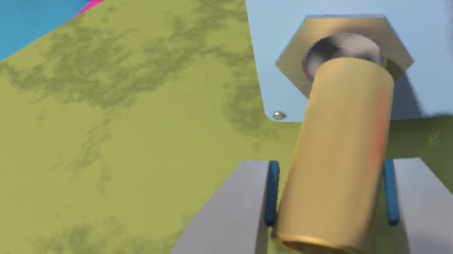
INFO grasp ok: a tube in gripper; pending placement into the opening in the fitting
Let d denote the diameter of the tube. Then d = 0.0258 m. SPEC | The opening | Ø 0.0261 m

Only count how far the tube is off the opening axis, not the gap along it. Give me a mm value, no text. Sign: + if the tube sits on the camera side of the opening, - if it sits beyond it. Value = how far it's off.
-1.4
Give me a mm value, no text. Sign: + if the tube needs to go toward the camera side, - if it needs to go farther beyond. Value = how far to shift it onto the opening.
1.4
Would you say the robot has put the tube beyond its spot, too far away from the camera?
Yes
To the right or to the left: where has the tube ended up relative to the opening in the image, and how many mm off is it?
To the right, 3.0 mm
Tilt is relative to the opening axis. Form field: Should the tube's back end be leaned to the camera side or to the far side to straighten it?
The back end should be leaned 7.3° to the camera side.
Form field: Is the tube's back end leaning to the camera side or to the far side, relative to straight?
The back end leans 7.3° to the far side.
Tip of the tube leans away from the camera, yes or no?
No
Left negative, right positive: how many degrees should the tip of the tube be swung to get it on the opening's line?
-12.1°
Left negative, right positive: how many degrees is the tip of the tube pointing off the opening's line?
12.1°
